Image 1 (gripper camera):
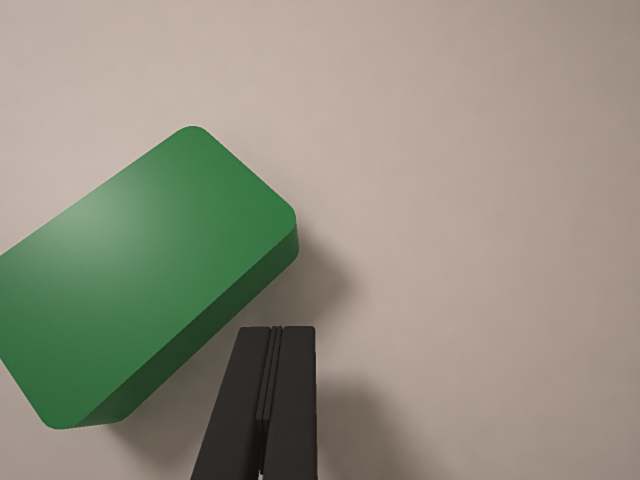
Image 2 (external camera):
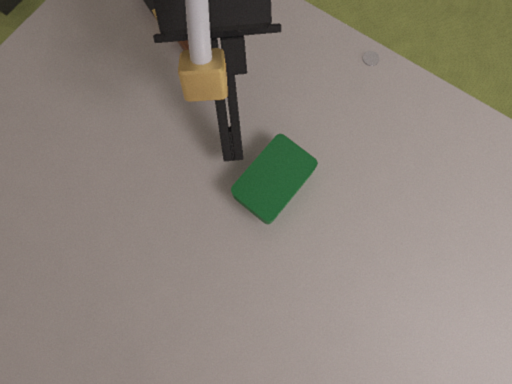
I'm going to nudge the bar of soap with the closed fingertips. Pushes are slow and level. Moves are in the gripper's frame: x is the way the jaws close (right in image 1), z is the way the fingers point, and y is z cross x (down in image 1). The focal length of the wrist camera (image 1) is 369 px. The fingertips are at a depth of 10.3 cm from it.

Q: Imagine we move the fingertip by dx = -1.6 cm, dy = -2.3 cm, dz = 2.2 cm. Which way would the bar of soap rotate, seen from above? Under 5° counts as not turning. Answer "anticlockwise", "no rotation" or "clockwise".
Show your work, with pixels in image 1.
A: The push goes from (278, 348) to (230, 243).
In image 1, it goes mostly up.
The center of mass is at (154, 265). Projected to the push's height, it's at (148, 261).
The push's line passes right of the center of mass.
Pushing up, right of the center of mass, turns it counterclockwise.
Answer: anticlockwise
